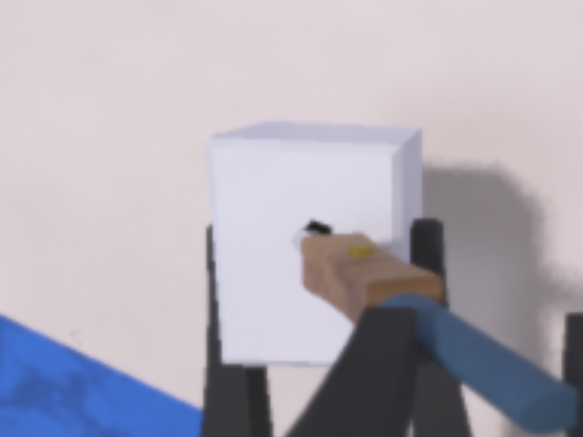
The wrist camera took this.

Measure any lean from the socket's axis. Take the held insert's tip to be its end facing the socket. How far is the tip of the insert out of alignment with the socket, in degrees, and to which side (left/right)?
29 degrees, left

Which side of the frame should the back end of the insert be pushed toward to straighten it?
Left

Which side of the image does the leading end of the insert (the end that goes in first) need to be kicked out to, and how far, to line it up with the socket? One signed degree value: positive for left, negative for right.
-29°

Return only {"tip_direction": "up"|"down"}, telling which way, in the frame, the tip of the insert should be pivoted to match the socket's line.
{"tip_direction": "down"}

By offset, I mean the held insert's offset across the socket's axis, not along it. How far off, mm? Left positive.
2 mm

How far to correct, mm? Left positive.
-2 mm
